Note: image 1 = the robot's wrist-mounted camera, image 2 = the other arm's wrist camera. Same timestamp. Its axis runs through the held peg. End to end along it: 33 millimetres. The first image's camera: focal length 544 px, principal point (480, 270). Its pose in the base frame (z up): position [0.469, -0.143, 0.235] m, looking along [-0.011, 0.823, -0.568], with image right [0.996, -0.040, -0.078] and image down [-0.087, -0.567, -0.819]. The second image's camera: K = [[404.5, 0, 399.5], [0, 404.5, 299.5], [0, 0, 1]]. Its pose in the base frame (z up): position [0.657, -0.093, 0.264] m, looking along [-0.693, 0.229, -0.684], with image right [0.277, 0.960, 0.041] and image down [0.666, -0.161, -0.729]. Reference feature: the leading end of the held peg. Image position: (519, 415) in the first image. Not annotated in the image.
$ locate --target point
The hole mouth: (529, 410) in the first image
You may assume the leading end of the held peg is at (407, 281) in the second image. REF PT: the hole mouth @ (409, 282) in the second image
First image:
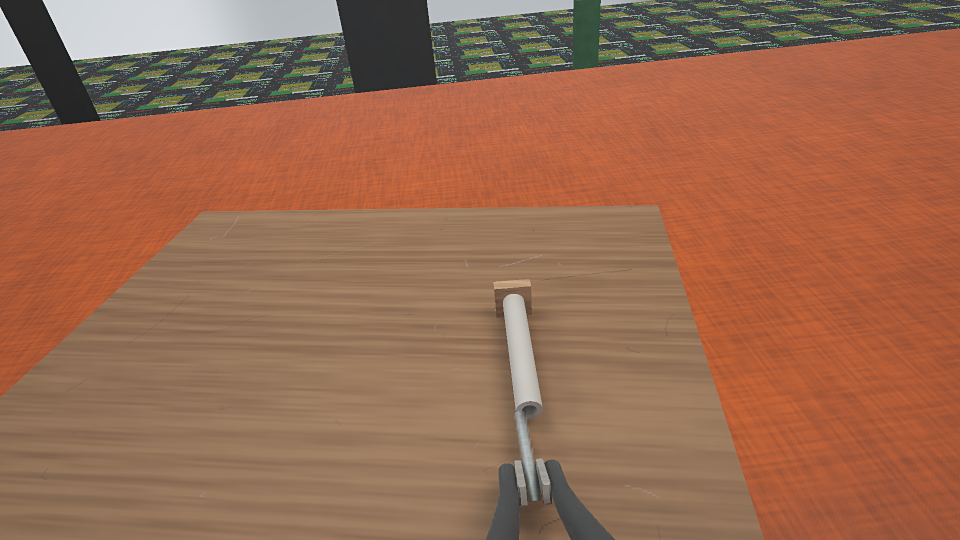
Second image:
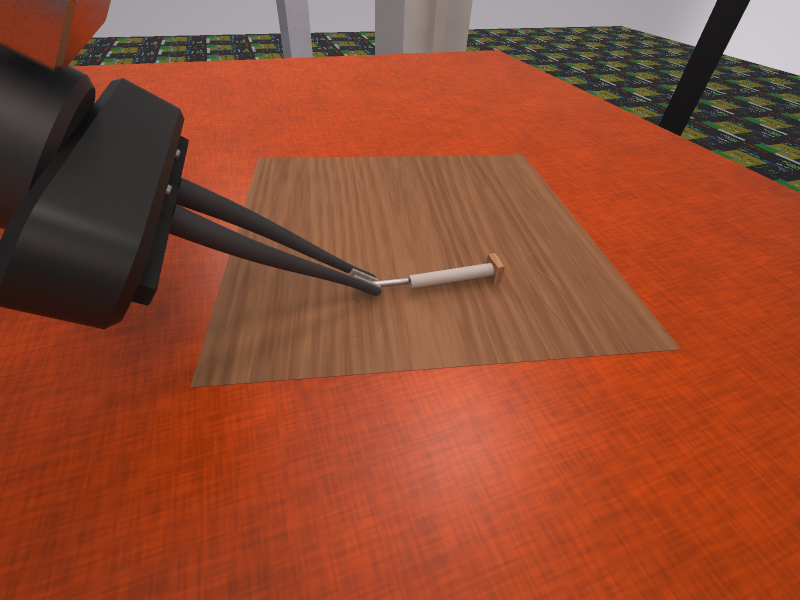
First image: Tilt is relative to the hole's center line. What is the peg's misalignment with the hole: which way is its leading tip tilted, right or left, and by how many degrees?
Left, 2 degrees
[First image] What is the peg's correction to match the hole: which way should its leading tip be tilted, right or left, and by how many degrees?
Right, 2 degrees
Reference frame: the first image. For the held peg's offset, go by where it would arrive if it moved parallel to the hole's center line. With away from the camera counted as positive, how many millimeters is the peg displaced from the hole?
1.4 mm
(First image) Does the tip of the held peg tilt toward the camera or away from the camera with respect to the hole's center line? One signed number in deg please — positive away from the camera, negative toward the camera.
5
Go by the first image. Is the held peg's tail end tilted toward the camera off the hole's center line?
yes
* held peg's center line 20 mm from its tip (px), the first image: (528, 466)
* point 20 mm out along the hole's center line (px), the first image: (537, 465)
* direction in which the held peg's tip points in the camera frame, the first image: [-0.06, -0.48, 0.87]
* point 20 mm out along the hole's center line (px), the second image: (378, 287)
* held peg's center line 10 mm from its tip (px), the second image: (392, 282)
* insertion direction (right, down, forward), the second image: [0.96, -0.16, 0.23]
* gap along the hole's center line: 0.4 mm
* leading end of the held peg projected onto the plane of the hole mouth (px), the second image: (408, 281)
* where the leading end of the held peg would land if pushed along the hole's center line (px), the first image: (519, 414)
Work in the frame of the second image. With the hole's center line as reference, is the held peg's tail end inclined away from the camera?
no
